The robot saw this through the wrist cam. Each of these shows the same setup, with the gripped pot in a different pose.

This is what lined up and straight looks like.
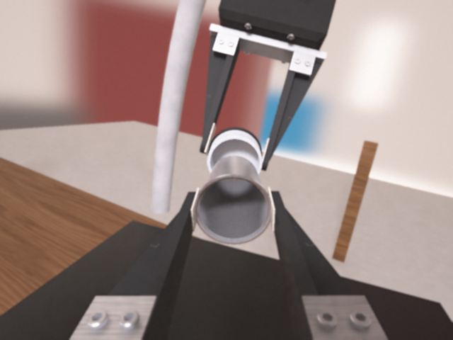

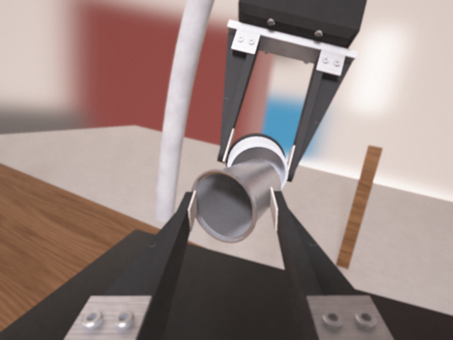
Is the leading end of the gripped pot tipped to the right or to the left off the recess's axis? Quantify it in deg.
Right, 29 deg

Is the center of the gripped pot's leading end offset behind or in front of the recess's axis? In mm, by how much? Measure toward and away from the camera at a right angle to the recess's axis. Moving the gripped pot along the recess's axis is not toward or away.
Behind, 2.8 mm

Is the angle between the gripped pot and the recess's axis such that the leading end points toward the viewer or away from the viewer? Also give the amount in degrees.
Away, 9 deg

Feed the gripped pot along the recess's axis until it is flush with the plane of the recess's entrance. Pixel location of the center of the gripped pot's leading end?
[257, 177]

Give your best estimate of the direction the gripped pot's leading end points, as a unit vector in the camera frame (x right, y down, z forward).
[0.53, -0.24, 0.82]

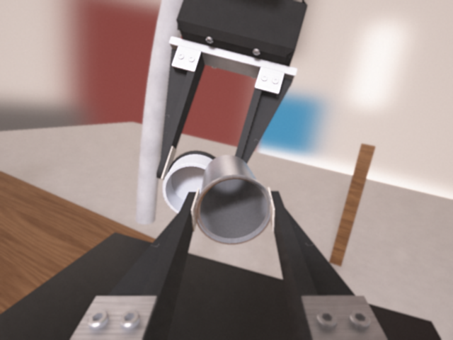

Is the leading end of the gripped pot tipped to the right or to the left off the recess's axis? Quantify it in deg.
Left, 7 deg

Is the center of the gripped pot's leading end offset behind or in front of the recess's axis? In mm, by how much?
In front, 16.7 mm

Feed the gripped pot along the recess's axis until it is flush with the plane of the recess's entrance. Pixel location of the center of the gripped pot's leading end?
[227, 175]

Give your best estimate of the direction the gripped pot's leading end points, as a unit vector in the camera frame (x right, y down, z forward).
[-0.10, -0.37, 0.92]
